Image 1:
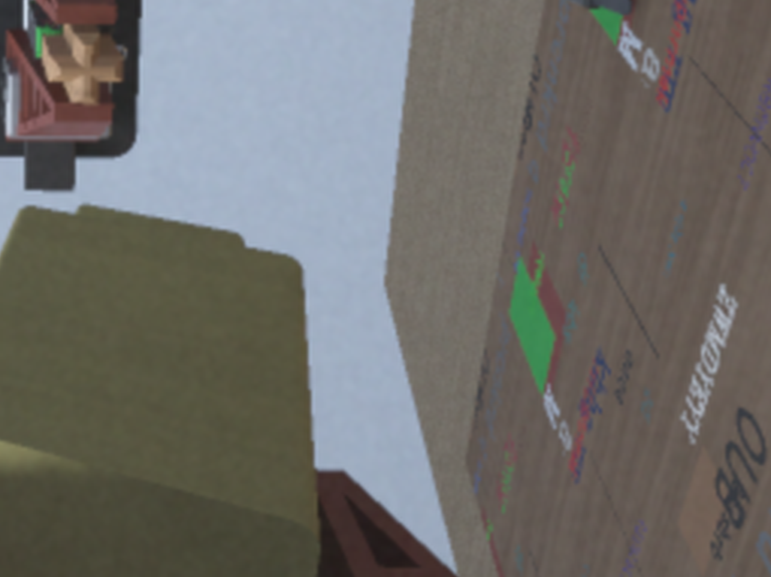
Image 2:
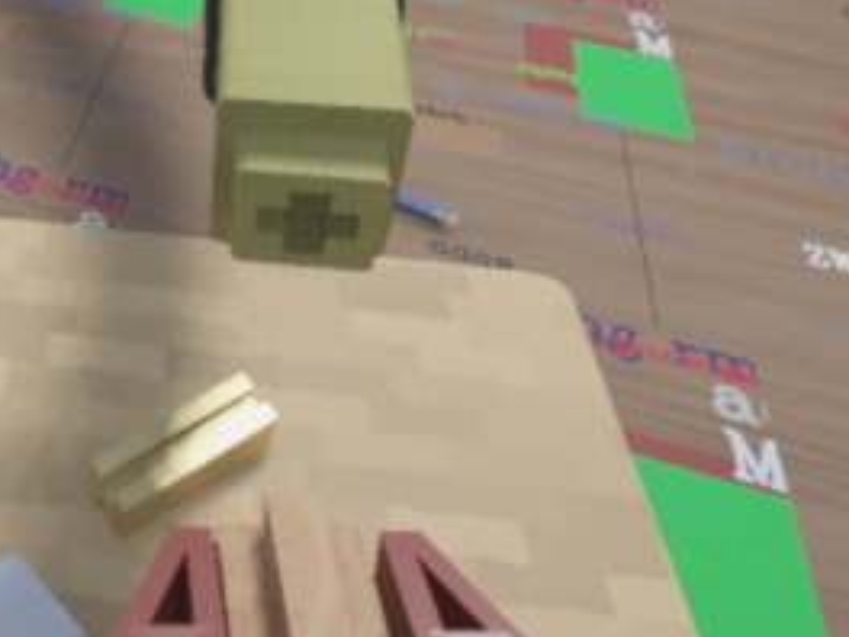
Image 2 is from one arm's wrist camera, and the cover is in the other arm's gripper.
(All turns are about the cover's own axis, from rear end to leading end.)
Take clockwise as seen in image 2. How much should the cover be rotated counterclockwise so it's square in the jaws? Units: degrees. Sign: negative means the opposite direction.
1
